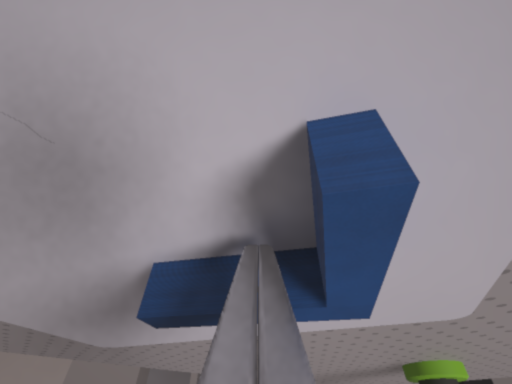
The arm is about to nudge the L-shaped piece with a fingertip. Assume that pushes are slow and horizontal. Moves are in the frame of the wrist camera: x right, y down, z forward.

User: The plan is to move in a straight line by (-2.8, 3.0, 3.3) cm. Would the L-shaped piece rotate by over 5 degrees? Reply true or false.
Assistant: true

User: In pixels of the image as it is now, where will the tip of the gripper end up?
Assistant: (213, 283)

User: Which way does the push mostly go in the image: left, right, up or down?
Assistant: left

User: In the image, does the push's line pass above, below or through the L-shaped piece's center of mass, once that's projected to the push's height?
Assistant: Above it

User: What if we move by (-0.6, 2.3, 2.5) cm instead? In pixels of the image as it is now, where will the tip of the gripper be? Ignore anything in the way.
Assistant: (247, 276)

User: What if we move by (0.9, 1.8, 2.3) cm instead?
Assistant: (273, 270)
